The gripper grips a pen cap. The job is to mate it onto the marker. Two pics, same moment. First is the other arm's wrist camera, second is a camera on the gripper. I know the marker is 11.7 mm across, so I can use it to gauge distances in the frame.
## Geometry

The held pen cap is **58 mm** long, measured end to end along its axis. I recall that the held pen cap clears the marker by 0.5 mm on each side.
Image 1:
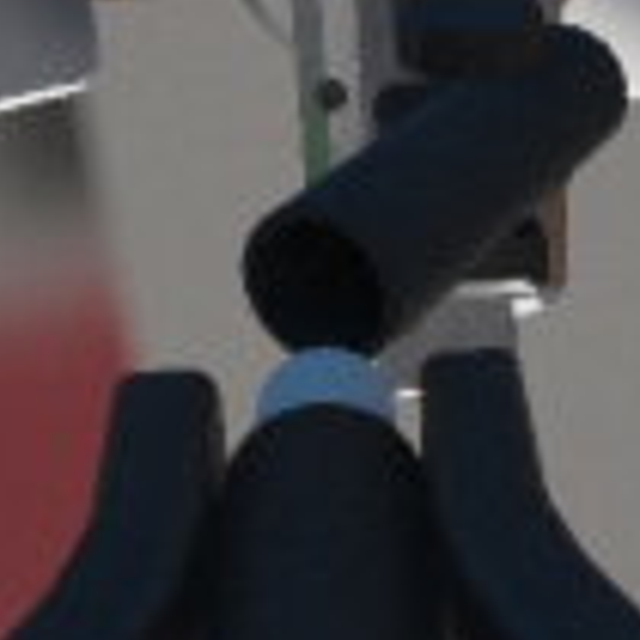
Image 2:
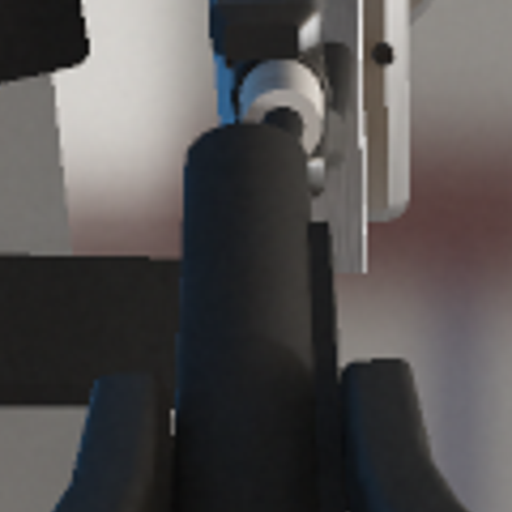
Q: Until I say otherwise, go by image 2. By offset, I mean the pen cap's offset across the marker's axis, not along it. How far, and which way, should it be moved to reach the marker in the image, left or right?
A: 4.6 mm right

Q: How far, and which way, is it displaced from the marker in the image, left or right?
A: 4.6 mm left

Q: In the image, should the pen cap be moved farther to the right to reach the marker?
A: Yes

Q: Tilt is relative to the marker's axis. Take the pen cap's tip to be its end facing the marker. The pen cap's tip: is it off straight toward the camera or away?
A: Toward, by 28.9°.
